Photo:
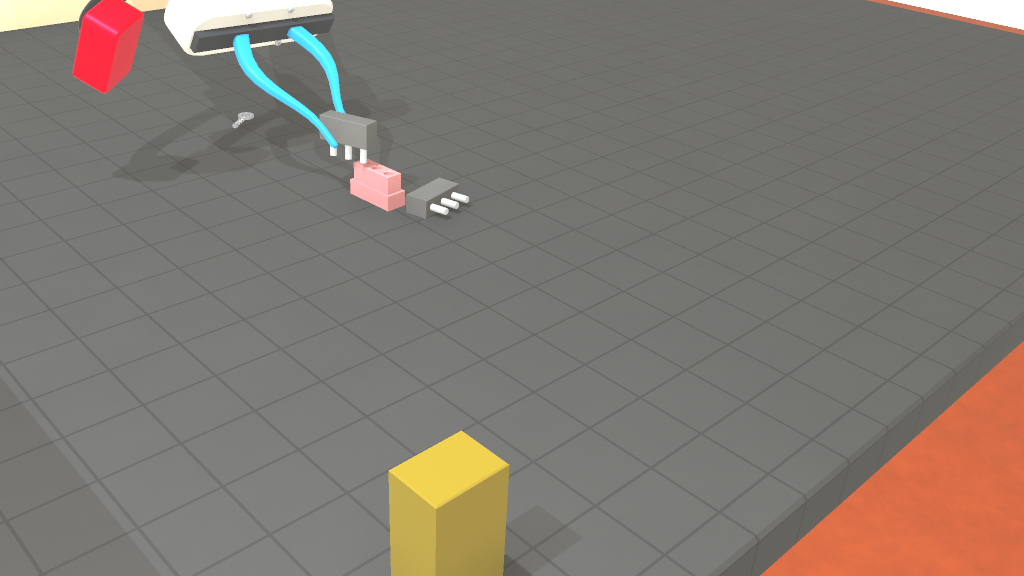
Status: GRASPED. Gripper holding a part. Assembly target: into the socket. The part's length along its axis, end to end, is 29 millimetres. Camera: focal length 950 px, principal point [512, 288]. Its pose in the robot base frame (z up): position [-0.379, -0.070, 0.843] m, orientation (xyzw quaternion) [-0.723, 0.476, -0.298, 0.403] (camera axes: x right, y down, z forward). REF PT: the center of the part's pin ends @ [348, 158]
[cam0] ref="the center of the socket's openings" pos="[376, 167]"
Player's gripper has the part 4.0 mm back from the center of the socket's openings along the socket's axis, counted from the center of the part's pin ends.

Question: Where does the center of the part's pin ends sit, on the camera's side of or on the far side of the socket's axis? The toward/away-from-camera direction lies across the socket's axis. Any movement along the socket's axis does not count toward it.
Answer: Far side
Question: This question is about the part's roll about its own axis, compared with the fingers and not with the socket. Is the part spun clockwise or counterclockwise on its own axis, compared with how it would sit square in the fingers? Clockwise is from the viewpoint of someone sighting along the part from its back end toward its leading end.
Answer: Counterclockwise
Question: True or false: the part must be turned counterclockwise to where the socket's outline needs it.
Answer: False
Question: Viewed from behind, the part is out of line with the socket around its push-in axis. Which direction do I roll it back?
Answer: Clockwise
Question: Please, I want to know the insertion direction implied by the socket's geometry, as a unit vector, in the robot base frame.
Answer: [0.00, 0.00, -1.00]
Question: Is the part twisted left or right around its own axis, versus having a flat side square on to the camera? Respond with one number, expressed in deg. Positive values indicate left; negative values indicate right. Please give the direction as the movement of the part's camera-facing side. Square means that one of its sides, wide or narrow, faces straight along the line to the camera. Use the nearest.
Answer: 34
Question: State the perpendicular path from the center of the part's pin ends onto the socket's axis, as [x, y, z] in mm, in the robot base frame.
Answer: [3.5, -19.9, 0.0]
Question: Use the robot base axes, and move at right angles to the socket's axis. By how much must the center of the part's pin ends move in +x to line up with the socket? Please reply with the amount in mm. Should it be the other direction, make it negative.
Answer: 3
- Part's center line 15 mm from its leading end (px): [348, 137]
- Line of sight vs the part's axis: 69°
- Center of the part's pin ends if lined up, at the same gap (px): [376, 162]
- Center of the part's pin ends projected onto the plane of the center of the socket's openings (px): [348, 163]
